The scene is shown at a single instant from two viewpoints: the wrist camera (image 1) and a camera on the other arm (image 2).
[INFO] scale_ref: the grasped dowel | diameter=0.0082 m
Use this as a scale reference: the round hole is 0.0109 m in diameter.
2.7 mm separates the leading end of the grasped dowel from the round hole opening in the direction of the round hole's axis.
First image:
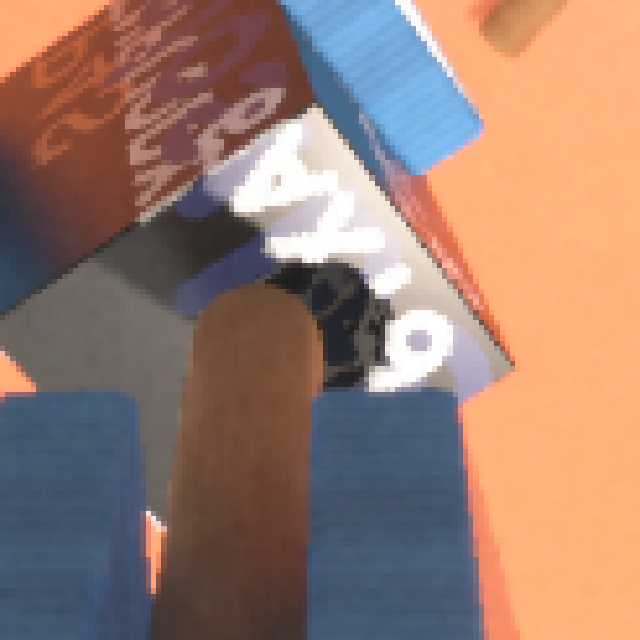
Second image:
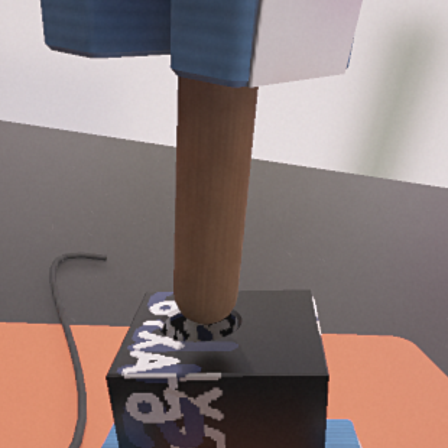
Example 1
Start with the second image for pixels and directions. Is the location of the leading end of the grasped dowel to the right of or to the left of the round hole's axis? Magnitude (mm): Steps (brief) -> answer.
Leading end at (204, 319), round hole at (200, 321)
Gap along the axis ≈ 2.7 mm
Pushed straight in, it lands at (205, 337)
Its miss has a component of 4.0 px to the right
Scale that way ≈ 7.28 px/mm
Offset = 4.0 / 7.28 = 0.5 mm
=> 0.5 mm right

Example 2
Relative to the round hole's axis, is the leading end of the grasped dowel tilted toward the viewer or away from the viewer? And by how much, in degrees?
6° away

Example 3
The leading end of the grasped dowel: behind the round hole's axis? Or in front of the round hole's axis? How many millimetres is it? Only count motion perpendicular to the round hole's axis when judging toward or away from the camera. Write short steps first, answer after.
The second image: leading end at (204, 319), round hole at (200, 321)
The first image: leading end at (258, 318), round hole at (308, 338)
Let g be the gap along the axis, d the offset away from the second image's camera, and s the offset to the right in the second image
s ≈ 0.6 mm
In the second image it looks 0.3 mm out along the axis: 0.89 g + 0.45 d = 0.3
In the first image it looks -2.1 mm out along the axis: 0.5 g + 0.77 d + 0.4 s = -2.1
Solving: g = 2.8 mm, d = -4.9 mm
=> 4.9 mm in front
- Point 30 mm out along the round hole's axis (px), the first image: (387, 614)
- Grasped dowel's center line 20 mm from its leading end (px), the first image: (244, 492)
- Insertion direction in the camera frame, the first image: [-0.09, -0.39, 0.91]
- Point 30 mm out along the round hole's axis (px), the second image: (181, 85)
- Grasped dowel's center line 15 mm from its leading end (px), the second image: (210, 208)
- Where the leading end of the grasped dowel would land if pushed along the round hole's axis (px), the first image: (253, 299)
